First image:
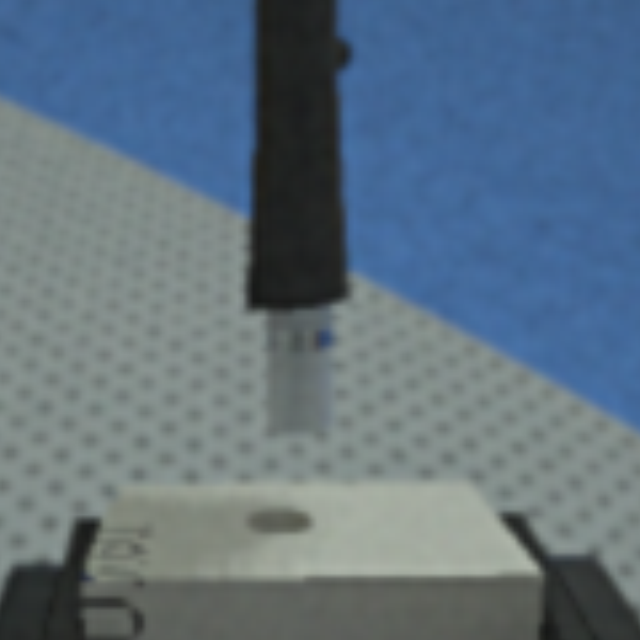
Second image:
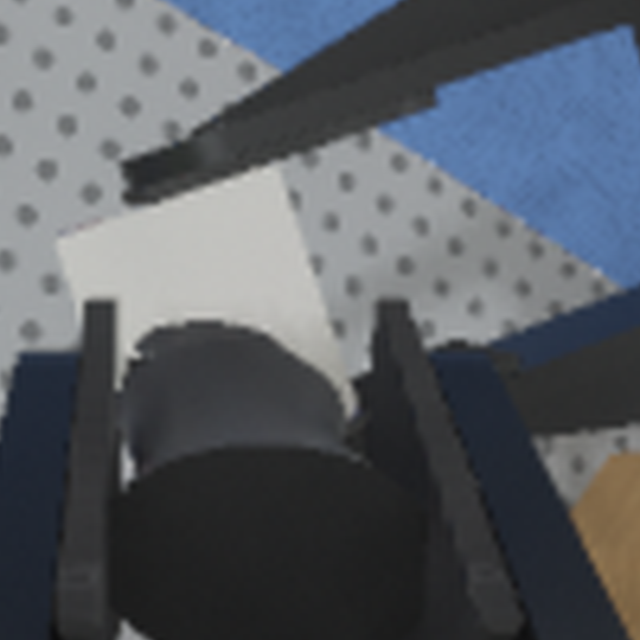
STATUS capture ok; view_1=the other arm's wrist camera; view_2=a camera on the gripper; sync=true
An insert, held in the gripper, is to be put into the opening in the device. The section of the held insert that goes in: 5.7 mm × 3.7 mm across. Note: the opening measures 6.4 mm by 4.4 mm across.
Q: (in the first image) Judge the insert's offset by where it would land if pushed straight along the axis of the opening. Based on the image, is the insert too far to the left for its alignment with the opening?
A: No

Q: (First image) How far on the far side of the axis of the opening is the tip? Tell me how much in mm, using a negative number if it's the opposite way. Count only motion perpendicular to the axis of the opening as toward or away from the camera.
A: 0

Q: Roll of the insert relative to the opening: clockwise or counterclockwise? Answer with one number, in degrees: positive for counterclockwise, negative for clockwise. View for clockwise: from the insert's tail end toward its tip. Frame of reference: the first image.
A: -23

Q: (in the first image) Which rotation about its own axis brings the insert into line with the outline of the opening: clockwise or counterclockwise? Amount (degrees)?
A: 23 degrees counterclockwise

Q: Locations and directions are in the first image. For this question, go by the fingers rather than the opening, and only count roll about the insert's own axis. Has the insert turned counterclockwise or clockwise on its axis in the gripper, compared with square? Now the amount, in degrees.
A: 3 degrees clockwise

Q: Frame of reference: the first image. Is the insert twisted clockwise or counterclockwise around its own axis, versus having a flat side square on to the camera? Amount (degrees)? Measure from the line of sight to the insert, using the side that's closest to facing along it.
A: Can't tell exactly from this view: probably between 41 degrees clockwise and 12 degrees clockwise. A closer look or another angle would help.
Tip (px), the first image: (300, 428)
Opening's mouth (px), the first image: (279, 521)
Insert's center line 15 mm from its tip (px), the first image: (299, 201)
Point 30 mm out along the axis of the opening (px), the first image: (276, 73)
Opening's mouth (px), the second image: (207, 344)
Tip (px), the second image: (208, 339)
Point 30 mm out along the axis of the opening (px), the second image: (219, 392)
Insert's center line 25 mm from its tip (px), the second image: (219, 378)
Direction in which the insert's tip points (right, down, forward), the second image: [0.02, -0.16, 0.99]
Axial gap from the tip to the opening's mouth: 7 mm
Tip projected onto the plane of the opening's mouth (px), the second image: (206, 330)
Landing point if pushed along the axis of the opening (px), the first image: (300, 522)
